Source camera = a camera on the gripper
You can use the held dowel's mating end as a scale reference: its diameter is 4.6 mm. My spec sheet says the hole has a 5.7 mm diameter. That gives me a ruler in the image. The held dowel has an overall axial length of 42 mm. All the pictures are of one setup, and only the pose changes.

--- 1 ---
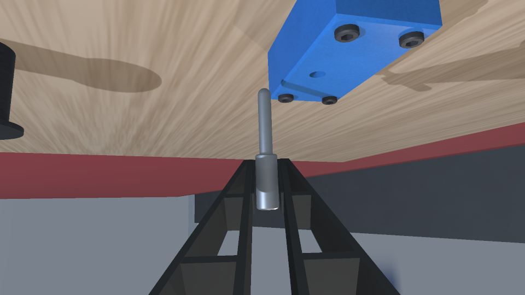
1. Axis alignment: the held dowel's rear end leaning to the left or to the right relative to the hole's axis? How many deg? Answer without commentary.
1° left

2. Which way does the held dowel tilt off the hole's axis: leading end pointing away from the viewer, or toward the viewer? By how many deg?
6° toward

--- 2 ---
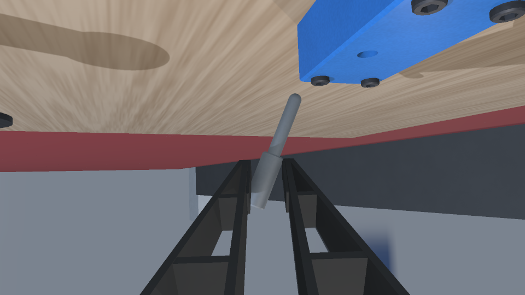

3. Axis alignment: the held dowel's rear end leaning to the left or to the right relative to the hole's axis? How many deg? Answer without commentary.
23° left

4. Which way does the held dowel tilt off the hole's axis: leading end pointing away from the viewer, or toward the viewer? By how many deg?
6° away

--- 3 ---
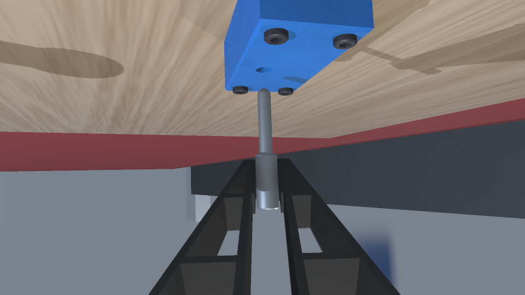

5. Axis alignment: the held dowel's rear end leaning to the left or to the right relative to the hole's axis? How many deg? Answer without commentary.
0°

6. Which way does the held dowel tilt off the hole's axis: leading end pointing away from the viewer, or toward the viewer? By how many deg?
0°

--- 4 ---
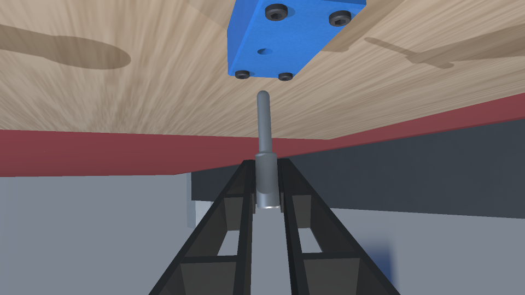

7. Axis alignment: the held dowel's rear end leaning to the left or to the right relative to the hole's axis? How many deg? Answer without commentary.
1° right

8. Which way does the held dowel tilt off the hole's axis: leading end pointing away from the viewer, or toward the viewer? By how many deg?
5° away

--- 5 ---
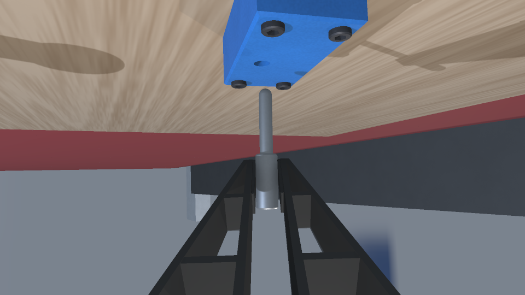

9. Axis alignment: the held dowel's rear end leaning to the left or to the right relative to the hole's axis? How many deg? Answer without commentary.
1° left

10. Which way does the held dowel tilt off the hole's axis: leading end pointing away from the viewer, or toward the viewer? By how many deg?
1° away

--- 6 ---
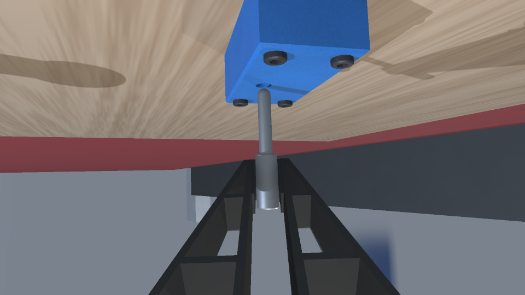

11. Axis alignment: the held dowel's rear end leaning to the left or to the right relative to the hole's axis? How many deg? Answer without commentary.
0°

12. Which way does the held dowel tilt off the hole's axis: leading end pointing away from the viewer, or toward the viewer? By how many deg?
0°
